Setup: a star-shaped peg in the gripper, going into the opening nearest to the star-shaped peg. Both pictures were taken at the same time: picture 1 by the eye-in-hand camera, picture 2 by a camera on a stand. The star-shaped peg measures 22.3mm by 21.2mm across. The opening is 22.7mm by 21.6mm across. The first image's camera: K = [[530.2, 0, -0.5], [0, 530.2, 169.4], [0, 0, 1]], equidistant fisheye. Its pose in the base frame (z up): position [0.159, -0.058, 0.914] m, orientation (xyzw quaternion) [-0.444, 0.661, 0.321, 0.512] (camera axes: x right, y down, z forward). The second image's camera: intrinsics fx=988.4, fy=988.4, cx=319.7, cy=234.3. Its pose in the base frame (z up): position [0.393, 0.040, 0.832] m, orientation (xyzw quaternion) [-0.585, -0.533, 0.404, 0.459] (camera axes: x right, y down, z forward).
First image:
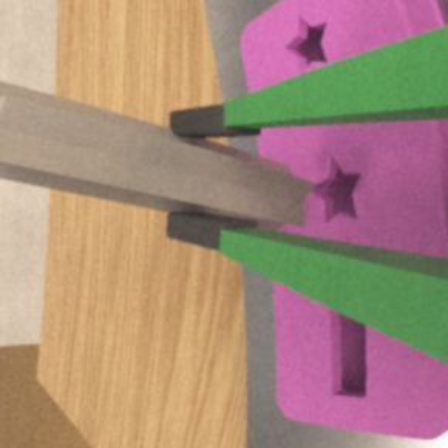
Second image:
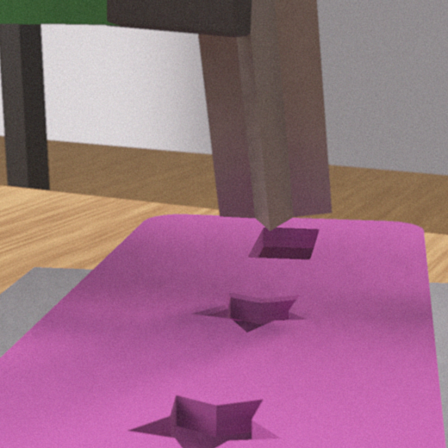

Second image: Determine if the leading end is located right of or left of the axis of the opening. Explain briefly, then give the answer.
Leading end at (277, 207), opening at (256, 309)
Gap along the axis ≈ 20.8 mm
Pushed straight in, it lands at (277, 307)
Its miss has a component of 20.3 px right
Scale that way ≈ 4.92 px/mm
Offset = 20.3 / 4.92 = 4.1 mm
=> Right

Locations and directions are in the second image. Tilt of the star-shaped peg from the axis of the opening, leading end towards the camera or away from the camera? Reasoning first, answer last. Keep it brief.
If it were straight, the star-shaped peg would be seen about 77° from end-on
It's seen about 69° from end-on
Its rear end leans 77 - 69 = 8° towards the camera, so its leading end points away from the camera
=> Away

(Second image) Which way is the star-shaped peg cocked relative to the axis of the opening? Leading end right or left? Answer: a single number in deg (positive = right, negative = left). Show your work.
Leading end at (277, 207)
30 mm back along its center line: (263, 59)
If it were straight, that would be at (278, 55)
The difference has a component of 15.0 px left
At about 5.28 px/mm, that's 15.0 / 5.28 = 2.8 mm
Its rear end leans asin(2.8 / 30) = 5° that way, so its leading end points right
=> 5

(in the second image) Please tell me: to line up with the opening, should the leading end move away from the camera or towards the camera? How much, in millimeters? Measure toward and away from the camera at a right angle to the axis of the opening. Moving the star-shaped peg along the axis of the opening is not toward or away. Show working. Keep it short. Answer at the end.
The second image: leading end at (277, 207), opening at (256, 309)
The first image: leading end at (288, 200), opening at (335, 191)
Let g be the gap along the axis, d the offset away from the second image's camera, and s the offset to the right in the second image
s ≈ 4.1 mm
In the second image it looks 20.2 mm out along the axis: 0.95 g + 0.33 d = 20.2
In the first image it looks 3.0 mm across the axis (down is positive): 0.94 d + 0.33 s = 3.0
Solving: g = 20.7 mm, d = 1.8 mm
=> Towards, 1.8 mm

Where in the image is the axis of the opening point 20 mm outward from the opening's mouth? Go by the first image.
(297, 191)

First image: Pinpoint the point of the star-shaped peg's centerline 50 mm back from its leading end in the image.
(166, 169)

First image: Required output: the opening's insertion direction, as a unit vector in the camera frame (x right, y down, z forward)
[0.96, 0.03, 0.27]

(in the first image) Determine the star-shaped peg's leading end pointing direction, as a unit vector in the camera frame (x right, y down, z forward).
[0.93, 0.20, 0.30]

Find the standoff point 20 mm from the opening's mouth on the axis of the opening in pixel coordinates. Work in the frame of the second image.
(256, 213)

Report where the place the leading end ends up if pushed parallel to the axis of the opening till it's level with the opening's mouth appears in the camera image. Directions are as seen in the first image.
(328, 200)
